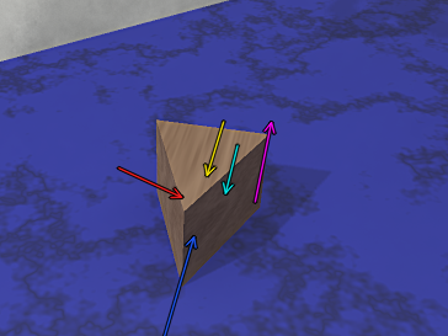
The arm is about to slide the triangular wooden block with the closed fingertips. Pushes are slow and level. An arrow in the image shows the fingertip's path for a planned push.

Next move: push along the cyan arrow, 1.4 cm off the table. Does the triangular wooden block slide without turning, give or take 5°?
No
